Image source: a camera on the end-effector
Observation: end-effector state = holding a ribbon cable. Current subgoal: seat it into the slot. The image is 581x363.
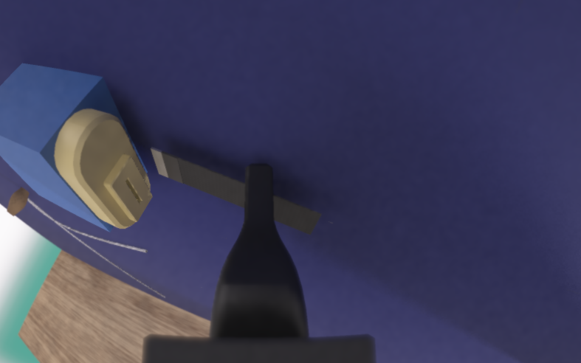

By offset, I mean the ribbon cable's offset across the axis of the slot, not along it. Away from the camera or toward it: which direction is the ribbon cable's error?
Toward the camera.
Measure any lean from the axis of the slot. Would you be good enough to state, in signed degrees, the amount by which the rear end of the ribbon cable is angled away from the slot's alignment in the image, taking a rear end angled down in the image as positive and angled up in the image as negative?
+2°
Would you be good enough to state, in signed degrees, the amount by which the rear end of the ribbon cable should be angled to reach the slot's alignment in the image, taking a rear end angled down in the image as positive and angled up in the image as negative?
-2°
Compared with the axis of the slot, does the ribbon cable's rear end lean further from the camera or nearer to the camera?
further
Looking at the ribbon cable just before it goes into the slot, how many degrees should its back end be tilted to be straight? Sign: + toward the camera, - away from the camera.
+4°
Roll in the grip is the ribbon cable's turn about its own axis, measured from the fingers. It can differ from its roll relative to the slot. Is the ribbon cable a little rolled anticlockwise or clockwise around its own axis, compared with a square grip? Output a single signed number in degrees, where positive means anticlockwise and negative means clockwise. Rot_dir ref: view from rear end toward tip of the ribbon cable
-1
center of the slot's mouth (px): (134, 191)
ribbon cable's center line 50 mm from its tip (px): (296, 217)
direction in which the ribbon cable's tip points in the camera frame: [-0.92, -0.37, 0.11]
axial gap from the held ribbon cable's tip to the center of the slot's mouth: 0.47 cm
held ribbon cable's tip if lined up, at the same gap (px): (145, 196)
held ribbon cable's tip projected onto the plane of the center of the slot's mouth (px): (144, 157)
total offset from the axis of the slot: 1.24 cm
